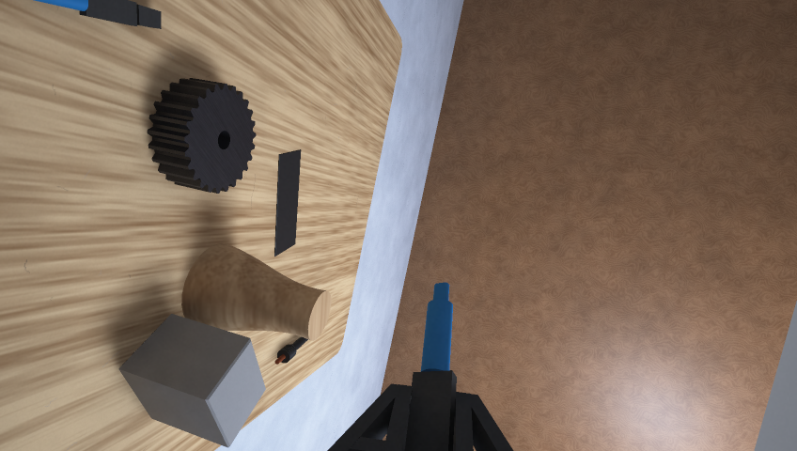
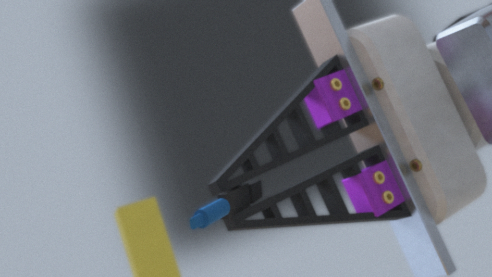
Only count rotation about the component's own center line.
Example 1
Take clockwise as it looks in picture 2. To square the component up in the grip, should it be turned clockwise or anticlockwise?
anticlockwise

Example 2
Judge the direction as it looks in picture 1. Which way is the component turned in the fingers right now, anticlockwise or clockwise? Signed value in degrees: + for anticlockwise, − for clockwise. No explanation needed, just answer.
20.6

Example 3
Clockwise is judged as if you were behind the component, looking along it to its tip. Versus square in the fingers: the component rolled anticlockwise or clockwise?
anticlockwise

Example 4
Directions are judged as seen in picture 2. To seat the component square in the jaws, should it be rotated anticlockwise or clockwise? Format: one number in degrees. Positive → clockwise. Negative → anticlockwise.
-20.6
